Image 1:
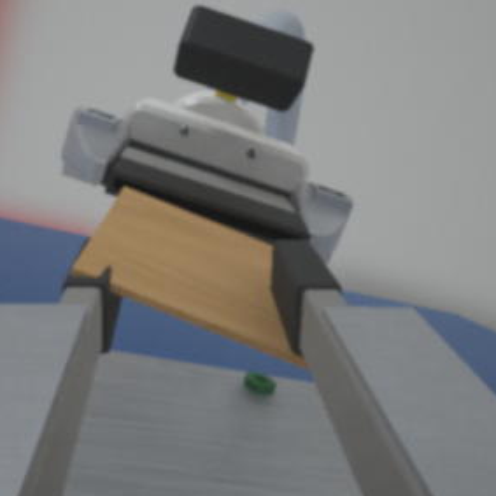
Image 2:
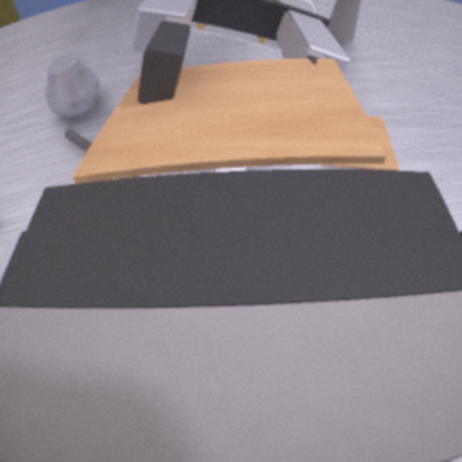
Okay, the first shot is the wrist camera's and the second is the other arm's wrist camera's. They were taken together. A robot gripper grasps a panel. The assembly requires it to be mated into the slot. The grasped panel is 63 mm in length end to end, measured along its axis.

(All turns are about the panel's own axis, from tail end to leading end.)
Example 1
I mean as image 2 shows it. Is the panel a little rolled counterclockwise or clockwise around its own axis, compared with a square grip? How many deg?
counterclockwise, 21°
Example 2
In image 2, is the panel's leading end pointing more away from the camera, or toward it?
toward
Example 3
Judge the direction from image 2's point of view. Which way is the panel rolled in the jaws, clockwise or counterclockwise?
counterclockwise
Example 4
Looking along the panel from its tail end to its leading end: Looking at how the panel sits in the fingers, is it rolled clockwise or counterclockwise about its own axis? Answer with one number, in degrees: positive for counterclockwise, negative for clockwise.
-21
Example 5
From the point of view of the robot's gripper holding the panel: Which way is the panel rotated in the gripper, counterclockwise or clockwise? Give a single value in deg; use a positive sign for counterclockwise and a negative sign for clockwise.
-21
